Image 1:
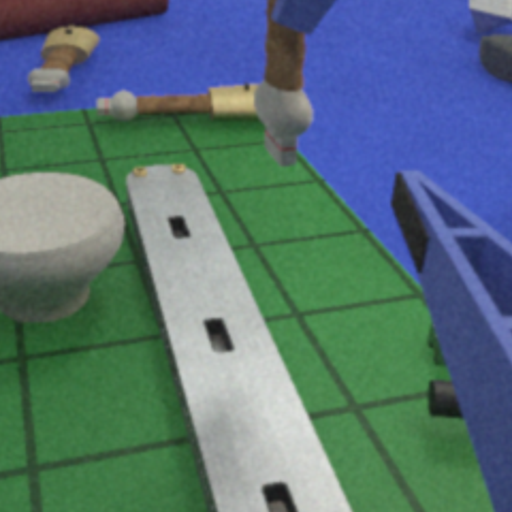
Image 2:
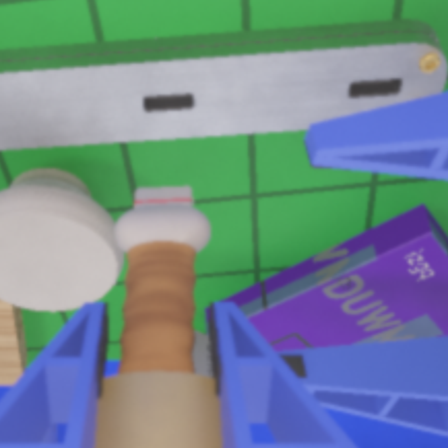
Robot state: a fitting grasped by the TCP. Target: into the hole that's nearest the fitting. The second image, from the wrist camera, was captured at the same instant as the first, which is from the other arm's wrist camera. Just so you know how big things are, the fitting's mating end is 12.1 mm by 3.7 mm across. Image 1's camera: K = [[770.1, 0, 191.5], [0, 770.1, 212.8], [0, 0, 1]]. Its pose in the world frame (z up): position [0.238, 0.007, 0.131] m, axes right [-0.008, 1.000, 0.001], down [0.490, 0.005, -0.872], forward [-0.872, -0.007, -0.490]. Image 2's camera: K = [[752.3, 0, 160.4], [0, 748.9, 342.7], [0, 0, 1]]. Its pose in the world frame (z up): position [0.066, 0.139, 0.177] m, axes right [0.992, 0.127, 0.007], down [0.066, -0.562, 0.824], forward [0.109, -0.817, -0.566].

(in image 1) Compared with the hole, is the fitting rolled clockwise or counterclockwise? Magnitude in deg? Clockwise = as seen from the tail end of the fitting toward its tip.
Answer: Counterclockwise, 1 degree
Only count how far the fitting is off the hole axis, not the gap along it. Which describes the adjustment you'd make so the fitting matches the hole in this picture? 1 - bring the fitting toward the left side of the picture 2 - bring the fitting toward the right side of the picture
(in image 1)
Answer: 1
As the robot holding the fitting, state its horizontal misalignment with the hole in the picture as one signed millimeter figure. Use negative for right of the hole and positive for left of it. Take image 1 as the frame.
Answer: -12.5 mm
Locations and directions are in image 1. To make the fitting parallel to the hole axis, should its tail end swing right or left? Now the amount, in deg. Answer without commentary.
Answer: Right, 1 degree
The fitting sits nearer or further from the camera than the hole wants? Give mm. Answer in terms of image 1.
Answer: Further, 4.3 mm.
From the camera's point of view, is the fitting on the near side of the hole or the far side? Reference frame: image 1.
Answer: The far side.
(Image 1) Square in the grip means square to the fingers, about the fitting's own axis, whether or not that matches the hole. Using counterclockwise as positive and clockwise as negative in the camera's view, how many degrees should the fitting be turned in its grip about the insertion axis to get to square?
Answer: -5°
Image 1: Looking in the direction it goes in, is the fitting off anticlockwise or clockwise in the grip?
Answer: anticlockwise
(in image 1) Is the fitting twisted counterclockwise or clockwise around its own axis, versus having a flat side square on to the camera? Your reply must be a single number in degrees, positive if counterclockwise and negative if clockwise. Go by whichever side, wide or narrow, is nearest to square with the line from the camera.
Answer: 19
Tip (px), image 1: x=279, y=156
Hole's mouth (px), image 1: x=218, y=334
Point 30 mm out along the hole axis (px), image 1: x=220, y=231
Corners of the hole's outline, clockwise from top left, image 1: x=204, y=320, x=221, y=318, x=233, y=349, x=215, y=352
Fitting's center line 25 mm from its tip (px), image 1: x=285, y=44
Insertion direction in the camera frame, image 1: [0.00, 0.87, 0.49]
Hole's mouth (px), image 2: x=168, y=102
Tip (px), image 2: x=164, y=193
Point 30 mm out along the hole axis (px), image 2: x=170, y=181
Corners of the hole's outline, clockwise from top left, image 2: x=143, y=97, x=192, y=94, x=192, y=107, x=145, y=111
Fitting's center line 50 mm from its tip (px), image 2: x=155, y=392
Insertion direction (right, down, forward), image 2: [-0.01, -0.82, 0.57]
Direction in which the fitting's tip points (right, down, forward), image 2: [0.04, -0.83, 0.56]
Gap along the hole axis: 47.5 mm
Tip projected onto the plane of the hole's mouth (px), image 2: x=162, y=59
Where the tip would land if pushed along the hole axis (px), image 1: x=268, y=326
